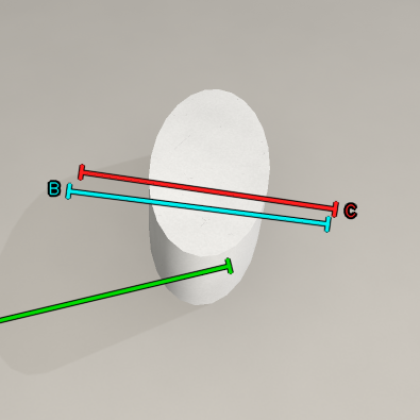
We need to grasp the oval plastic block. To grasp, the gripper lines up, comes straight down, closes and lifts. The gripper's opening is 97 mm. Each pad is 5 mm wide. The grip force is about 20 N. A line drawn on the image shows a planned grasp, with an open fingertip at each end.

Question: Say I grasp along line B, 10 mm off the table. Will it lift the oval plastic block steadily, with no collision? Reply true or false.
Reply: true
